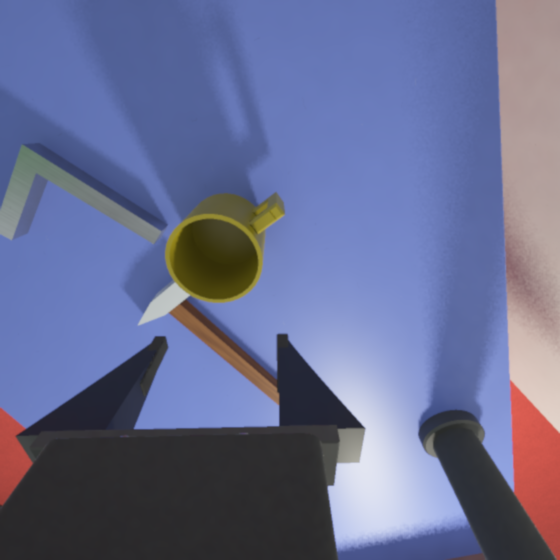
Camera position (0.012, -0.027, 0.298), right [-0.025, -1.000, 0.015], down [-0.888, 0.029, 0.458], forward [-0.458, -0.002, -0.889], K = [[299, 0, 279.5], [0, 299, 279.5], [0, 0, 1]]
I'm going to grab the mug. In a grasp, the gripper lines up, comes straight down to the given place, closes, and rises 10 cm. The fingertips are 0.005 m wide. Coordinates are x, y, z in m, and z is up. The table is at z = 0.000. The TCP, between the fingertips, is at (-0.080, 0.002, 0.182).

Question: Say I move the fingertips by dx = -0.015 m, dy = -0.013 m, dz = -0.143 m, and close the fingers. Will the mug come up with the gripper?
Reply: Yes.
